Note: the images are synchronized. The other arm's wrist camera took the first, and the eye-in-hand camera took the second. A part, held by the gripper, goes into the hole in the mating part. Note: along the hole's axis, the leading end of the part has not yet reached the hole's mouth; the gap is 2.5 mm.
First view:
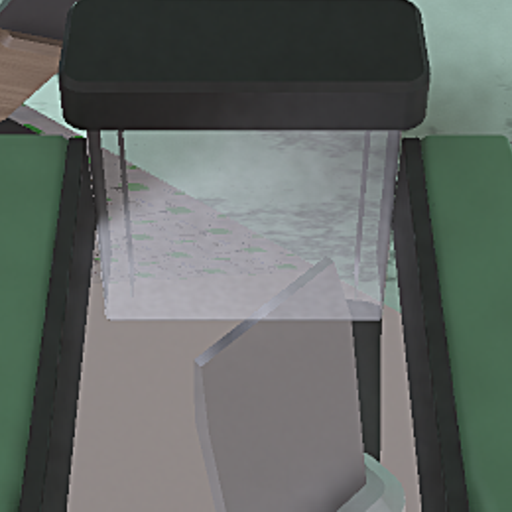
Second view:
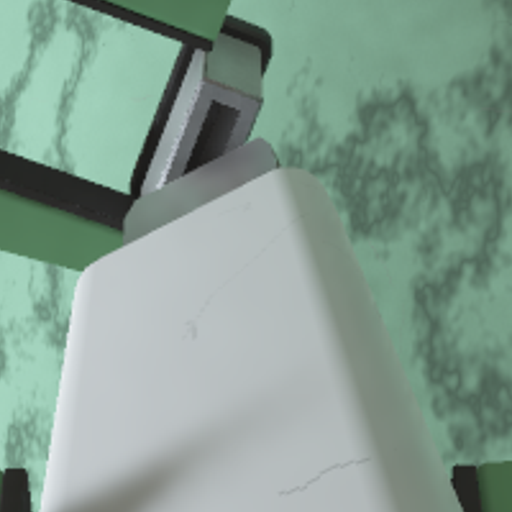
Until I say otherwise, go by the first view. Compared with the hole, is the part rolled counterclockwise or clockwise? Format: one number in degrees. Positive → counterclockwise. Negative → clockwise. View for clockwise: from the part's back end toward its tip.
-41
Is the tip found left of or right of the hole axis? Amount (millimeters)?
Right, 2 mm
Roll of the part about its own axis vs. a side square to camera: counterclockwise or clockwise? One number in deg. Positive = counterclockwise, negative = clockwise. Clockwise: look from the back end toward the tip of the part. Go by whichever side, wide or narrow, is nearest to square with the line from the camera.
-35
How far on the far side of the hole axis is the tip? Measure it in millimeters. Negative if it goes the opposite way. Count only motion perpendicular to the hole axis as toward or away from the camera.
0
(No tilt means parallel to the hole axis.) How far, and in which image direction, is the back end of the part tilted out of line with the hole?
6° to the right
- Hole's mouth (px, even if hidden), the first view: (244, 287)
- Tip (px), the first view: (266, 309)
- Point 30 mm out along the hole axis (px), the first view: (244, 488)
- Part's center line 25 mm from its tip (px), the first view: (292, 475)
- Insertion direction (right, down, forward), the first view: [0.00, -0.77, -0.64]
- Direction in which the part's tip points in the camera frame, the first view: [-0.11, -0.76, -0.64]
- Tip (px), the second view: (199, 172)
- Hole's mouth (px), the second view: (196, 180)
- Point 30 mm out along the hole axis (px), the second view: (189, 284)
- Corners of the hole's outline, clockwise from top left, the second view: (212, 99), (240, 110), (180, 258), (152, 248)
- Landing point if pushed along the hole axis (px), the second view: (199, 165)
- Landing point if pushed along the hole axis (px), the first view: (266, 290)
